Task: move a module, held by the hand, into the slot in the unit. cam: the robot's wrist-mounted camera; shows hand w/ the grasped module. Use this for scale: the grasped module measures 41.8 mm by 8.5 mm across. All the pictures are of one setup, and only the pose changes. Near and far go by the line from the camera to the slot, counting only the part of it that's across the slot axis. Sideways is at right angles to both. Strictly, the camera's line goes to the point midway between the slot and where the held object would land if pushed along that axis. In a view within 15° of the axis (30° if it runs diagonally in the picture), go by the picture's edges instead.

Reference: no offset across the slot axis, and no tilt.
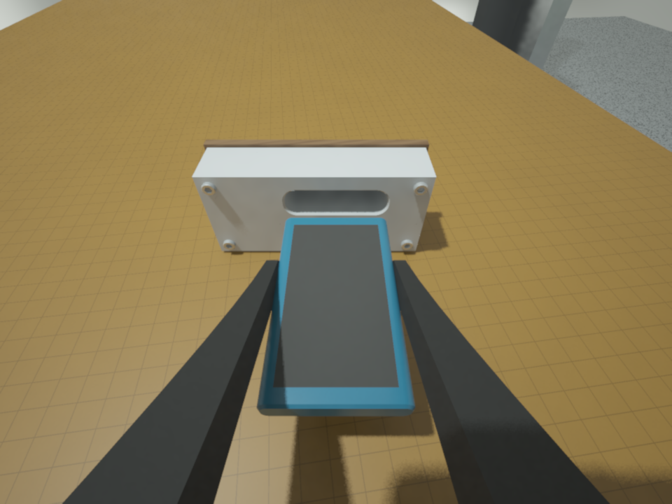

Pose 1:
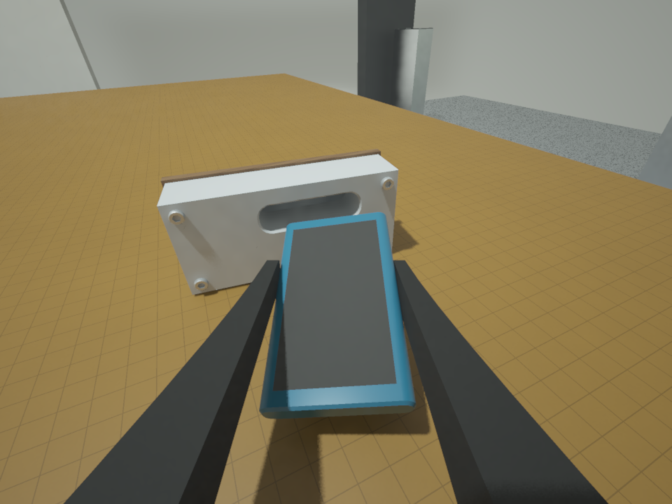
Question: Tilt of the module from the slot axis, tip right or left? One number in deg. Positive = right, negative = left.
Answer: 21

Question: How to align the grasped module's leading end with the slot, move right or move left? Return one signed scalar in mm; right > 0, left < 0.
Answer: -6.7
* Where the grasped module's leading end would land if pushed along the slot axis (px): (326, 209)

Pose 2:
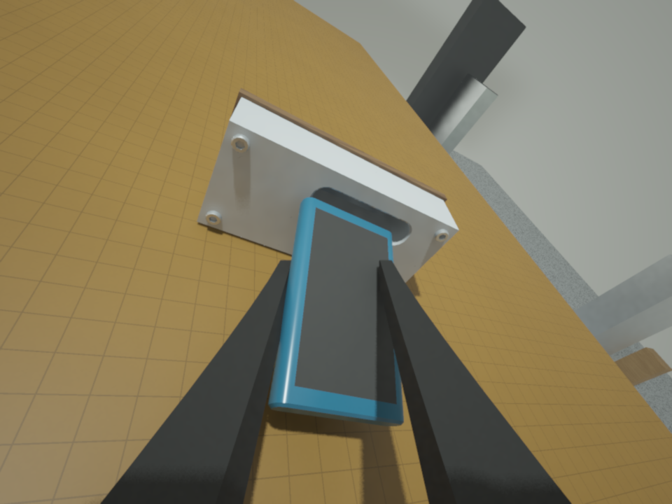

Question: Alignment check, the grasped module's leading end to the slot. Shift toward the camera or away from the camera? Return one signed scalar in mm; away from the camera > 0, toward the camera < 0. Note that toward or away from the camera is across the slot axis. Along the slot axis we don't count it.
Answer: 1.5

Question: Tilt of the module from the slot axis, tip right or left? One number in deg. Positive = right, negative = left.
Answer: 8

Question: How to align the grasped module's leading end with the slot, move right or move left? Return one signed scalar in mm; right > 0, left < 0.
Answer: 5.8
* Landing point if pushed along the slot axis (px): (347, 218)

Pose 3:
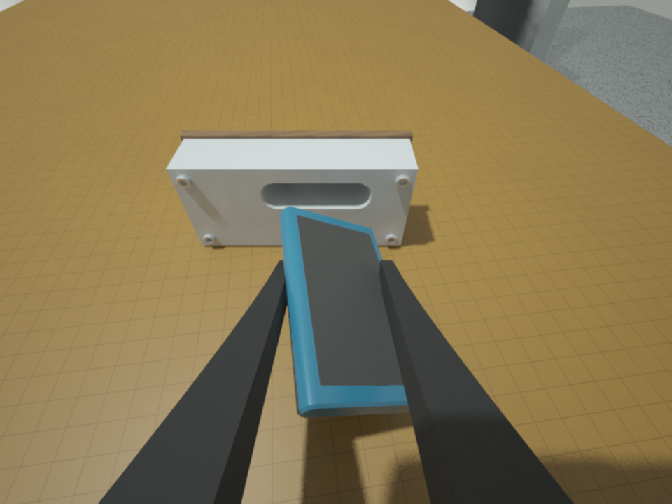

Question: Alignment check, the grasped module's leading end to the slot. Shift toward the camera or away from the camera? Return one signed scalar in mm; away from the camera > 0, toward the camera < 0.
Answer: -3.4

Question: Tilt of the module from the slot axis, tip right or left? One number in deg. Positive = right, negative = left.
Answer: -10

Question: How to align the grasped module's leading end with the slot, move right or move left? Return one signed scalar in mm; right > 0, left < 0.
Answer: -5.7
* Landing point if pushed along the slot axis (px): (329, 203)

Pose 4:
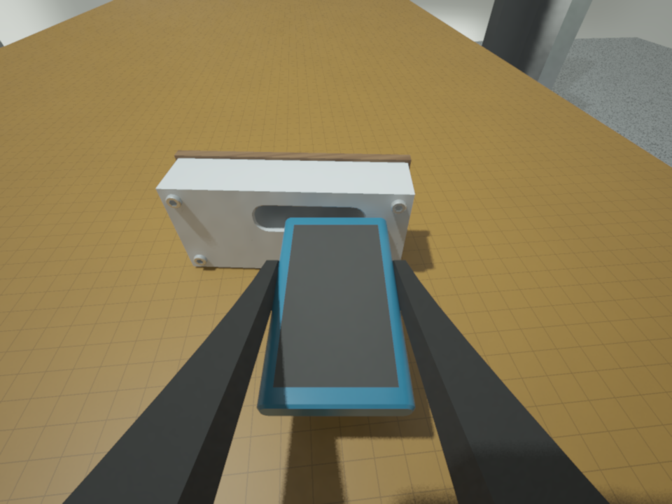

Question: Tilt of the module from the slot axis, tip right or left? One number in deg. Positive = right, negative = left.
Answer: -2

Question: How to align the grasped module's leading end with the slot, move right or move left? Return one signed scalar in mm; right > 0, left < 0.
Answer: -11.2
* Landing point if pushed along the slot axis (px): (336, 222)
